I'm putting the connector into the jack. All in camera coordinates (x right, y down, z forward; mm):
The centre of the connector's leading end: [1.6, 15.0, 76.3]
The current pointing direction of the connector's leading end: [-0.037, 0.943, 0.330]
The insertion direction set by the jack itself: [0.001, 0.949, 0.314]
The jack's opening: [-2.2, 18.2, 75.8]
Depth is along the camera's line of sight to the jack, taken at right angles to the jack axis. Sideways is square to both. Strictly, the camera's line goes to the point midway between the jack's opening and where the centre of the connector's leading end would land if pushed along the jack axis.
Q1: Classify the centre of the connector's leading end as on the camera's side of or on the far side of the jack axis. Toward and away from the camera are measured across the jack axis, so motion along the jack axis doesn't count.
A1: far side

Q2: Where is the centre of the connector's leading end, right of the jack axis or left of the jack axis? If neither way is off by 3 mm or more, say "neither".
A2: right

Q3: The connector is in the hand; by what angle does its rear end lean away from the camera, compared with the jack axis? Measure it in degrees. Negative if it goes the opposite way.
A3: -1

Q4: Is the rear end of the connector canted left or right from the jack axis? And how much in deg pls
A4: right, 2 degrees
